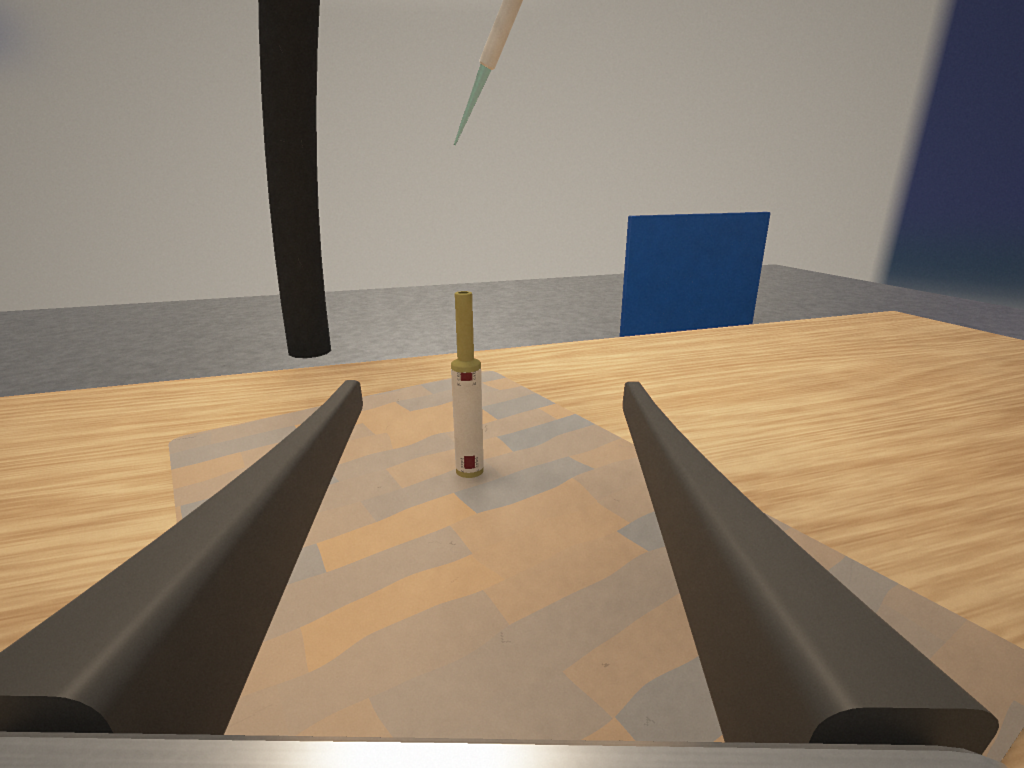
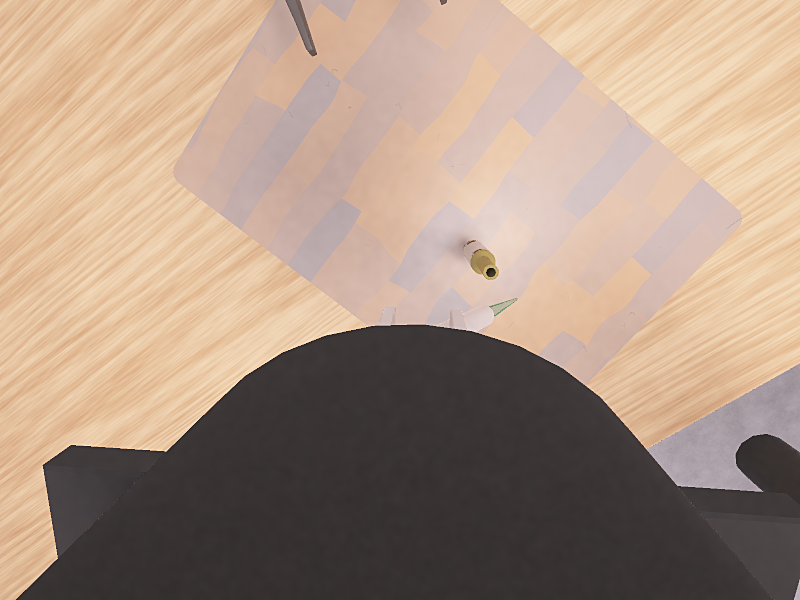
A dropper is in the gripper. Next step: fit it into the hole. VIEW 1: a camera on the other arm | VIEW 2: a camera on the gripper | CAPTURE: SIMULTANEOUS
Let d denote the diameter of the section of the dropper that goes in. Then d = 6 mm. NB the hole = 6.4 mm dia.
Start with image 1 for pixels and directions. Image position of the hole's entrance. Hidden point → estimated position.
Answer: [463, 292]

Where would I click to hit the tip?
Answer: [454, 144]

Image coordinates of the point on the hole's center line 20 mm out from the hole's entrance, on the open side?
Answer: [462, 258]

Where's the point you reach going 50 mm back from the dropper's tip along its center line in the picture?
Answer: [494, 46]

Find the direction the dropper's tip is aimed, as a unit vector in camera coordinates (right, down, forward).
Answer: [-0.44, 0.75, 0.49]

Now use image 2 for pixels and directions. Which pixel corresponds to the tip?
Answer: [516, 299]

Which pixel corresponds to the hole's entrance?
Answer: [491, 272]

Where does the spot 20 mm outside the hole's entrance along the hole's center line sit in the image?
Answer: [495, 278]

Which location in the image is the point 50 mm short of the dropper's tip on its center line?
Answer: [476, 319]

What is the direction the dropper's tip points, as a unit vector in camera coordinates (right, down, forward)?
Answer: [0.54, -0.16, 0.83]

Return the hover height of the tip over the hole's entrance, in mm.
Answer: 80.8 mm

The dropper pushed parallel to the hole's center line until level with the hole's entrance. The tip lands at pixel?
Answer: [493, 271]

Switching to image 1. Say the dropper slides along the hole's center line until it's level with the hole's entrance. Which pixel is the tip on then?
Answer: [460, 292]

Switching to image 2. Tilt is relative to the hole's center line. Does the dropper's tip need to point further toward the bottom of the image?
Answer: No

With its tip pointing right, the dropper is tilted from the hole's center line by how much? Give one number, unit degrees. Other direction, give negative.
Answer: 29

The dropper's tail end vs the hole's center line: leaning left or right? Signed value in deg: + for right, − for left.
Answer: -29

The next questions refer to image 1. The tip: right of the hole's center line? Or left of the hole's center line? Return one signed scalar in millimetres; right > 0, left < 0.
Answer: -1.9

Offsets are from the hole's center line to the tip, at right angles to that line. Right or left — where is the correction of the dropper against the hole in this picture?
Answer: Right
